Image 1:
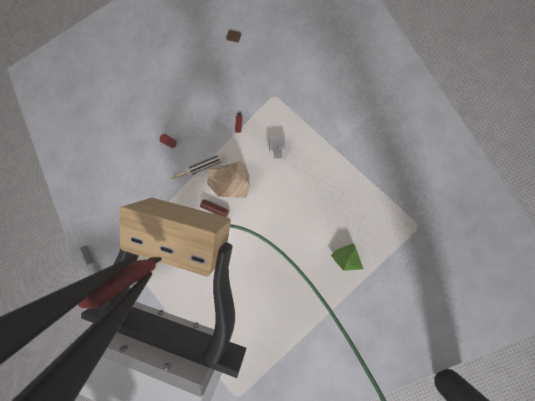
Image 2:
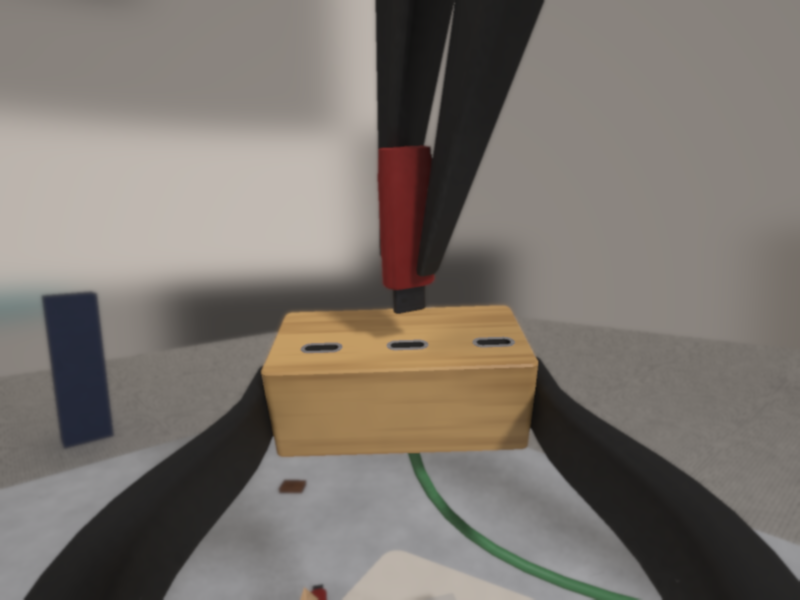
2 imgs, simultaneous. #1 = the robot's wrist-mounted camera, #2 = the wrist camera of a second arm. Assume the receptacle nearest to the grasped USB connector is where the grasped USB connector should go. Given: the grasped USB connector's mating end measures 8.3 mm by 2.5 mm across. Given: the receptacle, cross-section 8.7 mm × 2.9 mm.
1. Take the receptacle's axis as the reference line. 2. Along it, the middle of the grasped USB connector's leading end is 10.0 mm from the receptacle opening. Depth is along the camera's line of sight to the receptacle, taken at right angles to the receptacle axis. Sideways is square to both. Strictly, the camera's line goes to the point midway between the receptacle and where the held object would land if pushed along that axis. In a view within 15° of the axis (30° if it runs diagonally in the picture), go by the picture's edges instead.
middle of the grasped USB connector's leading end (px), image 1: [156, 258]
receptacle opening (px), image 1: [166, 249]
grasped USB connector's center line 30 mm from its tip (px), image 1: [106, 290]
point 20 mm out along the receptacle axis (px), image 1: [141, 267]
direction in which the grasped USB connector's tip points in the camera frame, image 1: [0.19, -0.18, 0.97]
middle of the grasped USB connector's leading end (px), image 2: [409, 310]
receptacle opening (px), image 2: [407, 345]
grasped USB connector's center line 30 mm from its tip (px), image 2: [405, 185]
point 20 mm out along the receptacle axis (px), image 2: [405, 272]
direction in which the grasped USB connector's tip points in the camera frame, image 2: [0.04, 0.92, 0.38]
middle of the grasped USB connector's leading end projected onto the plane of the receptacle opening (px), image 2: [410, 345]
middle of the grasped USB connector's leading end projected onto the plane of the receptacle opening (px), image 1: [167, 250]

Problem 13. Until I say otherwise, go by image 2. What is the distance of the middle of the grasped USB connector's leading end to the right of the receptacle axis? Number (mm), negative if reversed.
0.7

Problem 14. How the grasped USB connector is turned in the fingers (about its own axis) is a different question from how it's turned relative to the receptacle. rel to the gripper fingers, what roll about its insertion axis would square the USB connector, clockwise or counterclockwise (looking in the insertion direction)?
counterclockwise

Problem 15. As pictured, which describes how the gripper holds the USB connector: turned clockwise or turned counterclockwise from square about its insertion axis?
It's held turned clockwise from square.

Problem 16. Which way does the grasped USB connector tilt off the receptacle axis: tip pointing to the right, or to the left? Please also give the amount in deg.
0 degrees

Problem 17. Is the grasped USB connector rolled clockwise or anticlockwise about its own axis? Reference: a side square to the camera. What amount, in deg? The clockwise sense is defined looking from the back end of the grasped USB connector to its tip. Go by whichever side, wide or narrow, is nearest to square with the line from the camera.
anticlockwise, 21 degrees

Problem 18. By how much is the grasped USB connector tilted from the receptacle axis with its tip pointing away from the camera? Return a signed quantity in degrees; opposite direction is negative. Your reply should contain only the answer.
-4

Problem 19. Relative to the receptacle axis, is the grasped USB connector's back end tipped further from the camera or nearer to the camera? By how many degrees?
further, 4 degrees

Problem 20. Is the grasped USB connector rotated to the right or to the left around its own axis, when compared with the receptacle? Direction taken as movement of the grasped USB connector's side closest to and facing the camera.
right

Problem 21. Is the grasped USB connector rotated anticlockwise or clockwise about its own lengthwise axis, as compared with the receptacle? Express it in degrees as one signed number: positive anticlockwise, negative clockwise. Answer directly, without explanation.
20

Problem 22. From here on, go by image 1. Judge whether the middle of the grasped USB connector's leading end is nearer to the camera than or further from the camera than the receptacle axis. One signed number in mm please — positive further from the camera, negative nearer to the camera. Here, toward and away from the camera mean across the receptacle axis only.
-0.3
